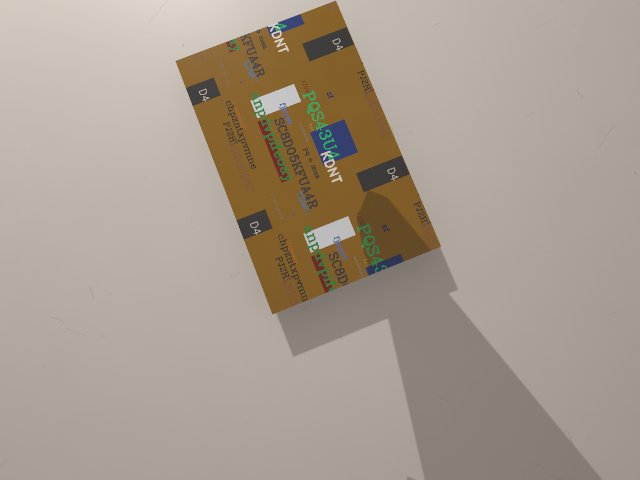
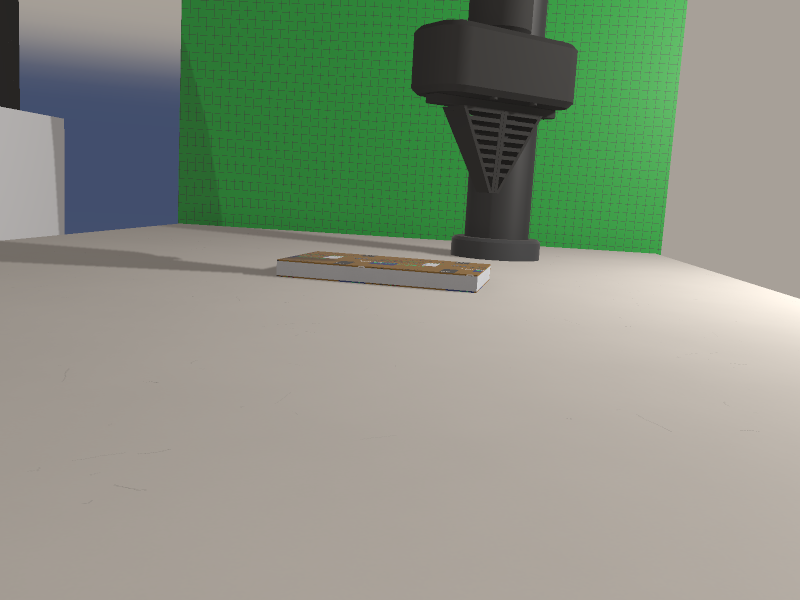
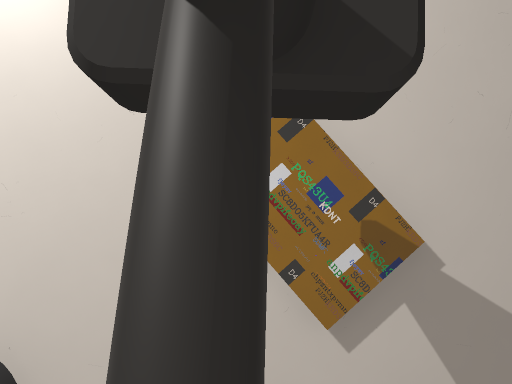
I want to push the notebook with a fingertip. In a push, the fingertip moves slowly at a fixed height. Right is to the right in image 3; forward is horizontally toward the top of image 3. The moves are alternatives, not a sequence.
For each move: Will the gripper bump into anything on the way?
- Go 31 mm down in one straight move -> No.
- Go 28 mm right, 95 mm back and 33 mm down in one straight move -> No.
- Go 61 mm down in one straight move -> Yes.
